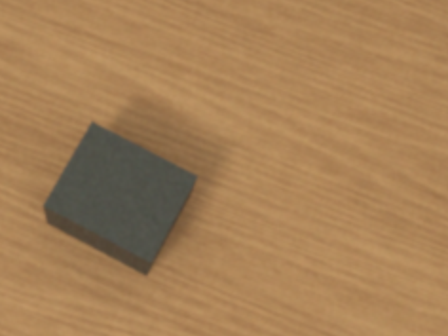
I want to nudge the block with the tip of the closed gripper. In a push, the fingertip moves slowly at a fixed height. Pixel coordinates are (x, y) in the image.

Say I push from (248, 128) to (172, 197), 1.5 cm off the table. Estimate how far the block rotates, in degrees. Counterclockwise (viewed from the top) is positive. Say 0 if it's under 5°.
-10
